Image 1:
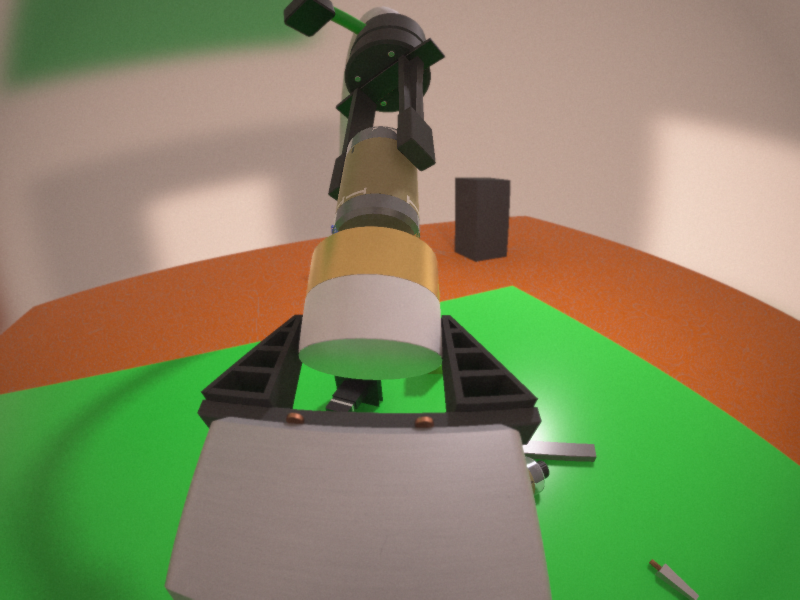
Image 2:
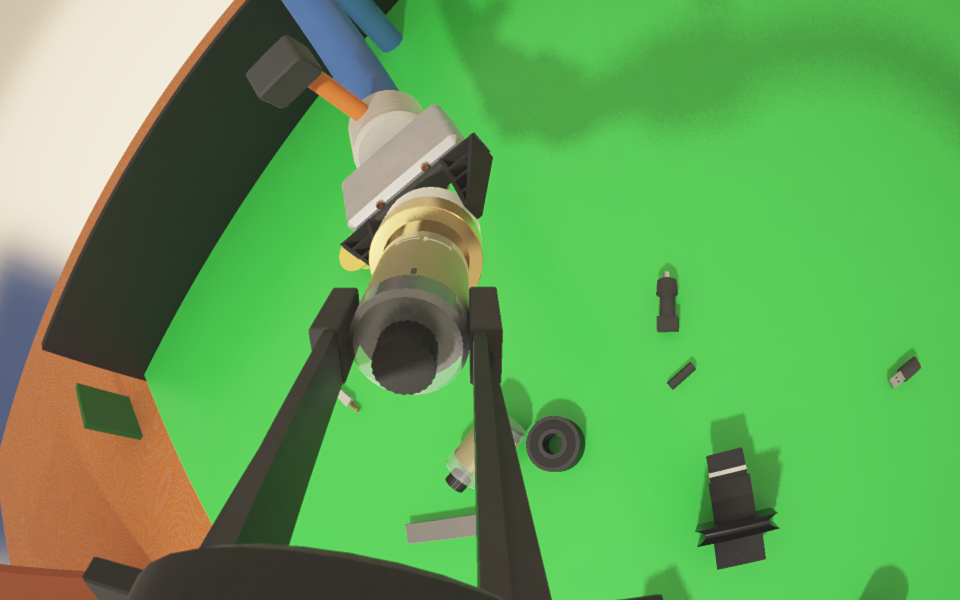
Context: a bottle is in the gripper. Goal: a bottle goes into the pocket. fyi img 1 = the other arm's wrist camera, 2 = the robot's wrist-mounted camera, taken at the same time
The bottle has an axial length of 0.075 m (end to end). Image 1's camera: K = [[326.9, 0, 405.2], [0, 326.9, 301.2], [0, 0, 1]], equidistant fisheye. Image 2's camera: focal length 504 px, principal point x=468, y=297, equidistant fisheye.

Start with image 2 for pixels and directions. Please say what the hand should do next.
It's lined up and straight, so guide it straight in.
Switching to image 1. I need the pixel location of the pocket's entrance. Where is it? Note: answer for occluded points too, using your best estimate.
x=374, y=266
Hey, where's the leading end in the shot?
x=375, y=240
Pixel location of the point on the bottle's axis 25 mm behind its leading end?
x=378, y=199
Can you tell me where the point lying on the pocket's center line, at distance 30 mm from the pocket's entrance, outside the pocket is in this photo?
x=377, y=212
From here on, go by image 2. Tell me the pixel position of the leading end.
x=423, y=273
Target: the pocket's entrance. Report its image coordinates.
x=425, y=262
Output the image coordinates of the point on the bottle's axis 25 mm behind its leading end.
x=418, y=297
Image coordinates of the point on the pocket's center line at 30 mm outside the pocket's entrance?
x=420, y=288
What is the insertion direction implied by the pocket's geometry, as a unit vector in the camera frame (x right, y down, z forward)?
[0.00, -0.41, 0.91]
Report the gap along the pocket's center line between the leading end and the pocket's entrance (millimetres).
14
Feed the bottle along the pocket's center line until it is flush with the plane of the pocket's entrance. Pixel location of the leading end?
x=425, y=262
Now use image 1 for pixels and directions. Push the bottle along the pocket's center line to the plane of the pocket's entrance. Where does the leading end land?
x=374, y=266
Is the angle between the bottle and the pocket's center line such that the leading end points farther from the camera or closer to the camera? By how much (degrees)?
0°
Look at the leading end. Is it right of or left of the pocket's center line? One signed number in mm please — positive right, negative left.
0
